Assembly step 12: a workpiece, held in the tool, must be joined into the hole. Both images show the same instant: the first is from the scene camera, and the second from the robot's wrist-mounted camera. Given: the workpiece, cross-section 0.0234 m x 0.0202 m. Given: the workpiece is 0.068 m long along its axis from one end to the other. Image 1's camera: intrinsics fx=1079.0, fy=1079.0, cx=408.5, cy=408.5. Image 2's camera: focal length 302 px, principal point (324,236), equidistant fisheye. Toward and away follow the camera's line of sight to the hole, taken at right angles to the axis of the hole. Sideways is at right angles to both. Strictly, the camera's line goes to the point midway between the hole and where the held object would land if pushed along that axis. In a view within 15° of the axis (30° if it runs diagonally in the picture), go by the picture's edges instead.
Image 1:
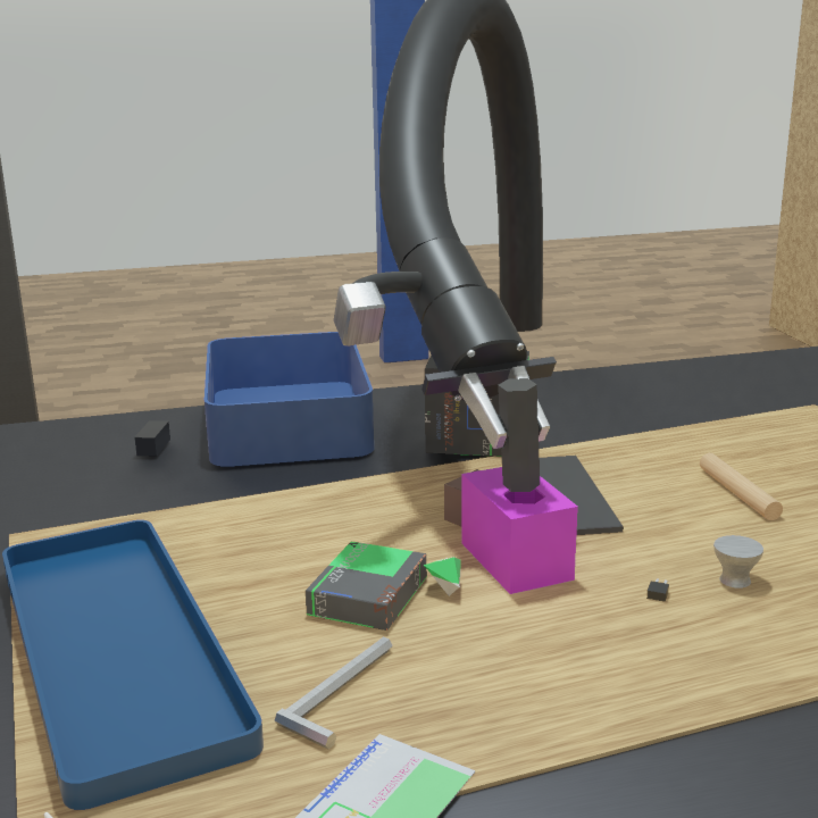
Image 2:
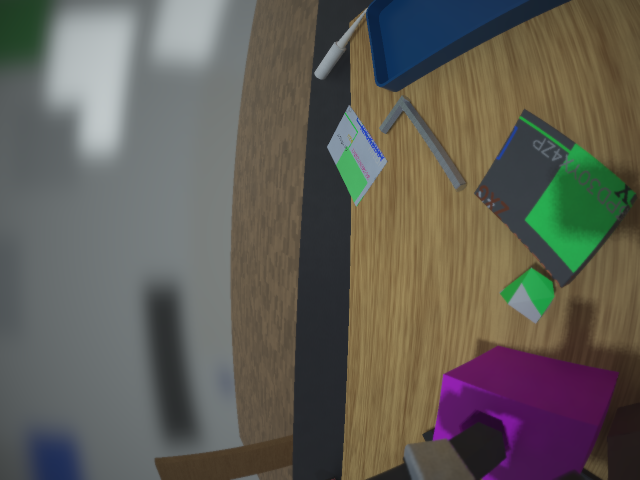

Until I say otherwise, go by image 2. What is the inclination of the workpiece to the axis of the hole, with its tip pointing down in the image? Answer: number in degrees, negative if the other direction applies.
3

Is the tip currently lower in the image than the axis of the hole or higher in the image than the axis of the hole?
lower

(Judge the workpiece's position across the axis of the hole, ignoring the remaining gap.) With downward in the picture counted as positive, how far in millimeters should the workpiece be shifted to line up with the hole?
-3.8 mm

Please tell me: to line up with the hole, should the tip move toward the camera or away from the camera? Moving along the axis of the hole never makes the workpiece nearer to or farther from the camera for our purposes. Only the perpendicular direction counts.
away
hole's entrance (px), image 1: (524,495)
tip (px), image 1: (521,484)
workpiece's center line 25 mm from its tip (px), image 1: (520,448)
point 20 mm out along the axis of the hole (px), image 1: (524,466)
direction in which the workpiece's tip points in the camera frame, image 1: [0.08, 0.92, 0.38]
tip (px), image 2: (483,446)
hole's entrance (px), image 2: (483,436)
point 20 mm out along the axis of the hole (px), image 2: (454,458)
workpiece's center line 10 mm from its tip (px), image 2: (469,457)
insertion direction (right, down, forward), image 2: [0.87, 0.00, 0.49]
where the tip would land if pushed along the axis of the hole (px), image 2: (490,440)
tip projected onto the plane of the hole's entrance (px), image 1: (521,492)

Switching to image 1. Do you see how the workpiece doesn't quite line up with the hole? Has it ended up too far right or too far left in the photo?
It's ended up too far left.

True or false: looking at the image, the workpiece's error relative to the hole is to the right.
False
